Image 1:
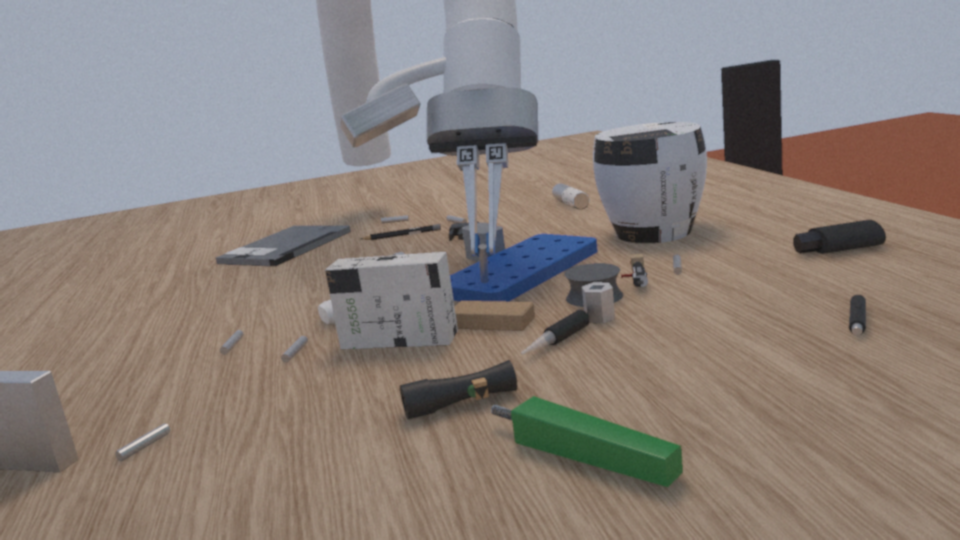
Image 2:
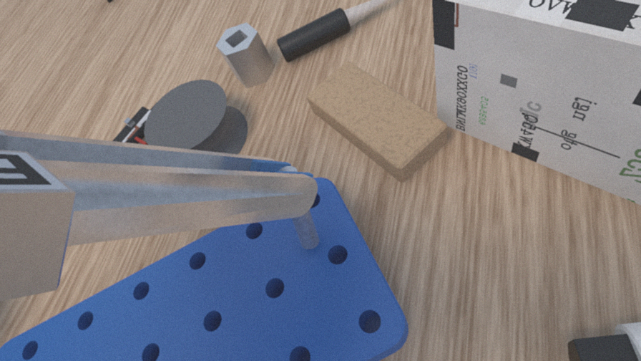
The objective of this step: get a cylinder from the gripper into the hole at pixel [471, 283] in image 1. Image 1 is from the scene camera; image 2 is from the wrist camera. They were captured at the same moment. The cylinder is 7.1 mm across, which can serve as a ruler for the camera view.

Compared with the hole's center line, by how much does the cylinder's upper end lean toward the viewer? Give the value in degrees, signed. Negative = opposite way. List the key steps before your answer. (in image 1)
If it were straight, the cylinder would be seen about 72° from end-on
It's seen about 55° from end-on
Its upper end leans 72 - 55 = 17° toward the viewer, so its lower end points away from the viewer
=> 17
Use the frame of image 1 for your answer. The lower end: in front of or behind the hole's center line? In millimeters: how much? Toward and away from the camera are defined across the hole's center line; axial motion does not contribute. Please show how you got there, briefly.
Image 1: lower end at (484, 280), hole at (471, 283)
Image 2: lower end at (310, 241), hole at (337, 254)
Let g be the gap along the axis, d the offset away from image 1's camera, and s the offset to the right in image 1
s ≈ 11.7 mm
In image 1 it looks 0.9 mm out along the axis: 0.95 g + 0.31 d = 0.9
In image 2 it looks -5.5 mm across the axis (right is positive): -0.85 d - 0.53 s = -5.5
Solving: g = 1.2 mm, d = -0.8 mm
=> In front, 0.8 mm
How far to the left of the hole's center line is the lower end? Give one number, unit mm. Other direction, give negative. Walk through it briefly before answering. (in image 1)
Lower end at (484, 280), hole at (471, 283)
Gap along the axis ≈ 1.2 mm
Pushed straight in, it lands at (484, 282)
Its miss has a component of 13.7 px to the right
Scale that way ≈ 1.17 px/mm
Offset = 13.7 / 1.17 = 11.7 mm
=> -11.7
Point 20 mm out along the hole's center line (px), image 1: (468, 261)
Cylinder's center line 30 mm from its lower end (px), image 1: (483, 251)
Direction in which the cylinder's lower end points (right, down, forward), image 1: [0.05, 0.82, 0.57]
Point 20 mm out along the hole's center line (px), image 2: (322, 234)
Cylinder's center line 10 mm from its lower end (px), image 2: (304, 224)
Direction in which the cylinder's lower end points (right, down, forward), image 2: [0.20, 0.72, 0.67]
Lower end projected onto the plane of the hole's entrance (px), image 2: (311, 242)
